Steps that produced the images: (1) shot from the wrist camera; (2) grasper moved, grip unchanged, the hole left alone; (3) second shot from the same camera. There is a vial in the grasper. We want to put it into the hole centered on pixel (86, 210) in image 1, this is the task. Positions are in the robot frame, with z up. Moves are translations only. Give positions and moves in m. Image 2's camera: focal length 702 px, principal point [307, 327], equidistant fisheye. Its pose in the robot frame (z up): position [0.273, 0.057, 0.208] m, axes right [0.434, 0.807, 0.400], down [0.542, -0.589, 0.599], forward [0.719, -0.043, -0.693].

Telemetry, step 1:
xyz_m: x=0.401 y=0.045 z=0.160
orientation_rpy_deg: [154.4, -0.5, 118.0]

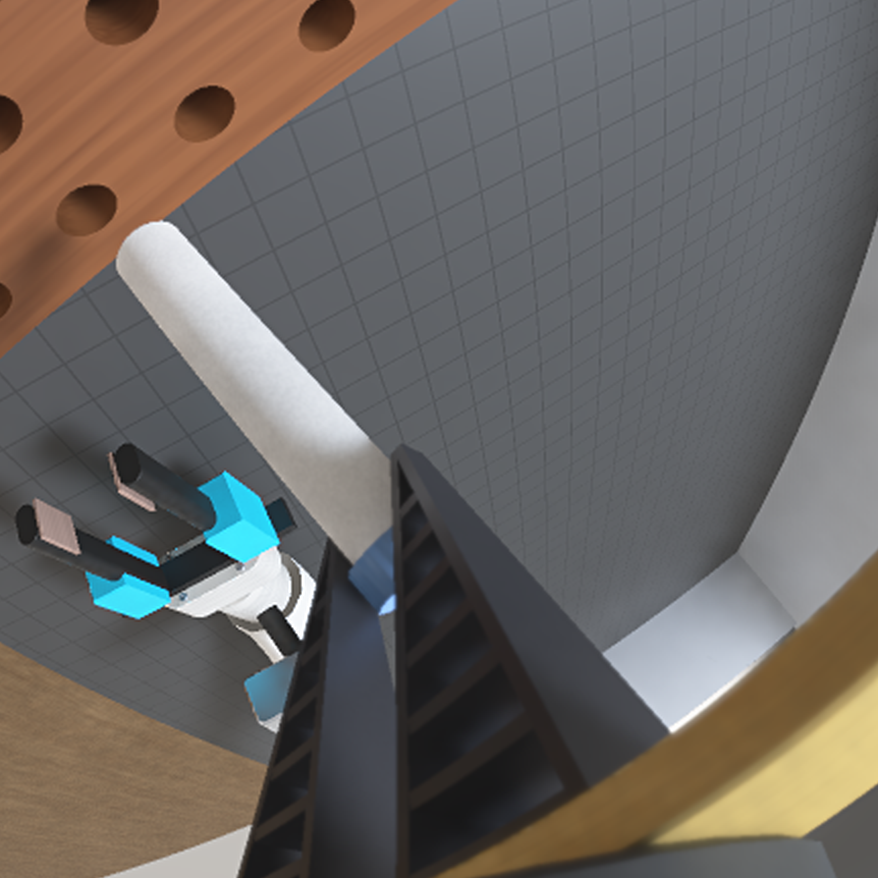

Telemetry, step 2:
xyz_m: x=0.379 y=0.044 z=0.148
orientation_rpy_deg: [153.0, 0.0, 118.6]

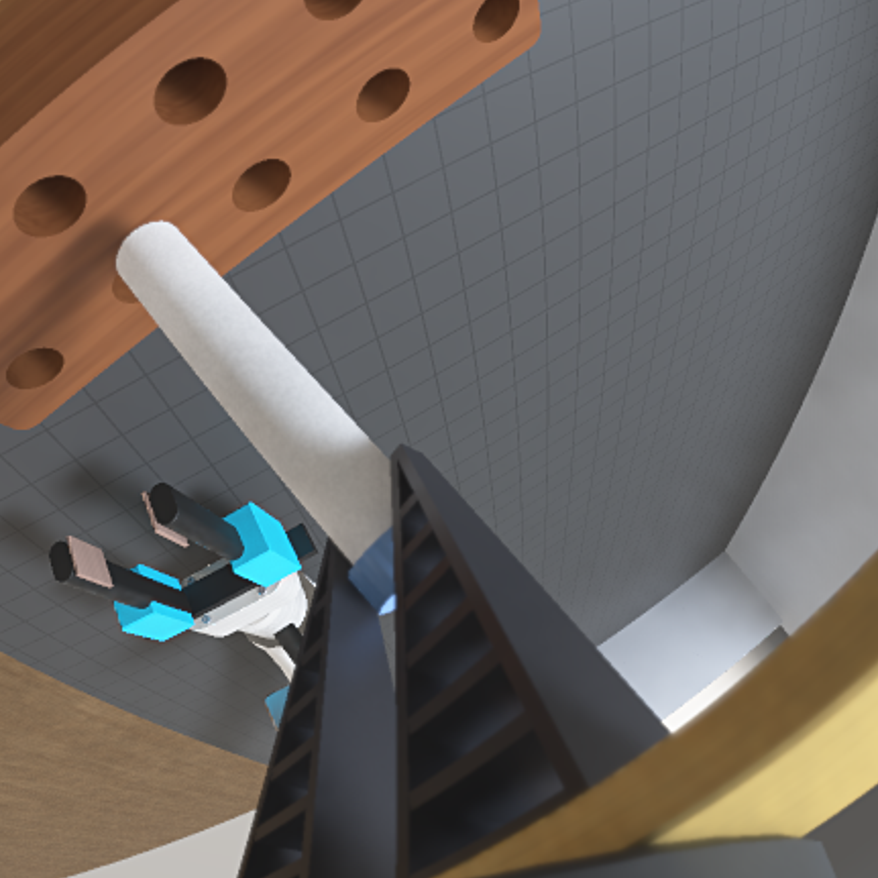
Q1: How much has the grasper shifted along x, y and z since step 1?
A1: x=-0.022 y=-0.001 z=-0.012

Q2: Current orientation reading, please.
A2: [153.0, 0.0, 118.6]
